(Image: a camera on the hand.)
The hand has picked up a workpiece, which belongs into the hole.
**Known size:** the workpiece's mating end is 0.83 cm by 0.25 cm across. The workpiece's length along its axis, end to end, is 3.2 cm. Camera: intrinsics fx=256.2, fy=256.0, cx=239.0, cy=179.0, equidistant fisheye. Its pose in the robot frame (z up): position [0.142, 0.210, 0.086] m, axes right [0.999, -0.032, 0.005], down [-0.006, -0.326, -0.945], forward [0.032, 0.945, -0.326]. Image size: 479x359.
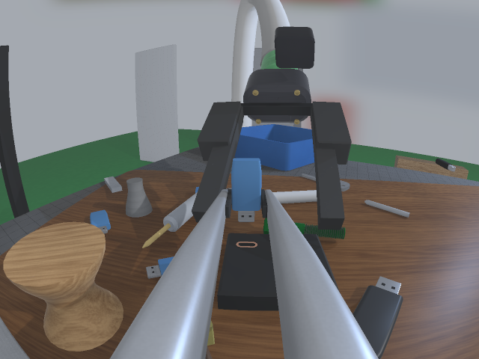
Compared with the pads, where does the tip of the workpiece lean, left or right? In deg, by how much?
0 degrees

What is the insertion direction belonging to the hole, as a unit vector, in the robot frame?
[0.00, 0.00, -1.00]

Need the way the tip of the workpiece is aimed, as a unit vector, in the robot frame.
[0.01, -0.01, -1.00]

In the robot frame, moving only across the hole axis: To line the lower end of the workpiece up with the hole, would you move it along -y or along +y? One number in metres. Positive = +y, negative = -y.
-0.0006

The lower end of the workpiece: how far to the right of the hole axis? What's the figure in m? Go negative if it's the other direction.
-0.0005

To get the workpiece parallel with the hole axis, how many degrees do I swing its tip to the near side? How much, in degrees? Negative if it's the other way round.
-1

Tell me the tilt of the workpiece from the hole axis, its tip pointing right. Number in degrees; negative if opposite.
1

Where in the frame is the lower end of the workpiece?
(246, 221)

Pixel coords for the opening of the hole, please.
(246, 244)

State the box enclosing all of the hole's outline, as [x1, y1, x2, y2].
[238, 242, 255, 246]

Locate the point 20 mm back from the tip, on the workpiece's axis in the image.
(246, 183)

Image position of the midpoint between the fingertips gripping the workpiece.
(246, 194)

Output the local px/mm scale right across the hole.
1.9

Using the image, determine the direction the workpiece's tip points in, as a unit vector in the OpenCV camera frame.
[0.01, 0.95, 0.31]

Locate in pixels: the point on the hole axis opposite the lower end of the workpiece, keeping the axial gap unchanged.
(247, 221)

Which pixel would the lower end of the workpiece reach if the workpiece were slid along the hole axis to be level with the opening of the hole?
(245, 243)

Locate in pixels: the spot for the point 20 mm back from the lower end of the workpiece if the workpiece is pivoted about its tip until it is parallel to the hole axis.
(246, 183)

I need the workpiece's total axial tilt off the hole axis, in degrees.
1
